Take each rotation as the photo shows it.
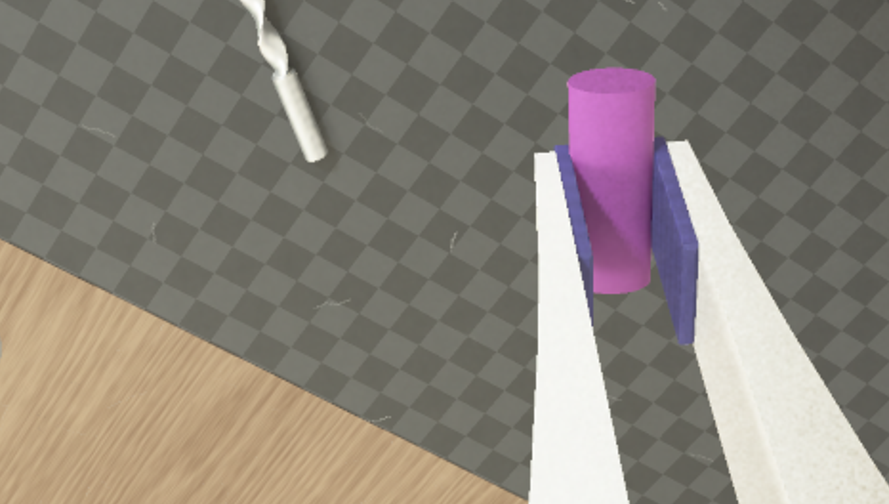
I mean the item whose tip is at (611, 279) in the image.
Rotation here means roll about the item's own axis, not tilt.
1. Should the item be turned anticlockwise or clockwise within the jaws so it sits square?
Anticlockwise
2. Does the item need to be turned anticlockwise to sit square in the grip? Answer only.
Yes
